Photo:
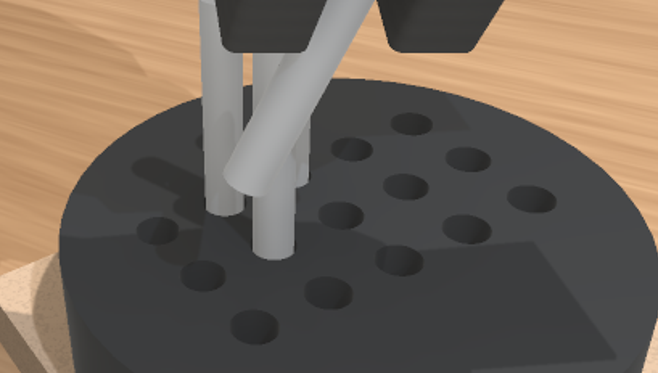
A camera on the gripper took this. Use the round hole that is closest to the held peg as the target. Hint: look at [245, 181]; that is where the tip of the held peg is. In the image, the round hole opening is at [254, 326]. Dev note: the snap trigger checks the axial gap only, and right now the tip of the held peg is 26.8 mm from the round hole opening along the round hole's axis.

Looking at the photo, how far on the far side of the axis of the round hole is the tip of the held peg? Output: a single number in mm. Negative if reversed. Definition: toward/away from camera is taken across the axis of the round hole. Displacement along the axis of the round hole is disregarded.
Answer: -0.4

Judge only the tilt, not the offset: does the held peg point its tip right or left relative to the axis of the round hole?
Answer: Left

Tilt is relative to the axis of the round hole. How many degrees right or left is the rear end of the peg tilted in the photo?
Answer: 24° right.

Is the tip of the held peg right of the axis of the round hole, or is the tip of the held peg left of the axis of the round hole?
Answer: Left
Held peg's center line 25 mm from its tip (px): [333, 17]
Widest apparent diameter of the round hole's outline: 51 px
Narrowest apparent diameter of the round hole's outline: 35 px
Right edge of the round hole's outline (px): [280, 327]
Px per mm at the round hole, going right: 7.1
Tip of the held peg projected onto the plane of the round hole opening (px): [246, 328]
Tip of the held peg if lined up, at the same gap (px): [254, 179]
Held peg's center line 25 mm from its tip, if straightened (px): [244, 12]
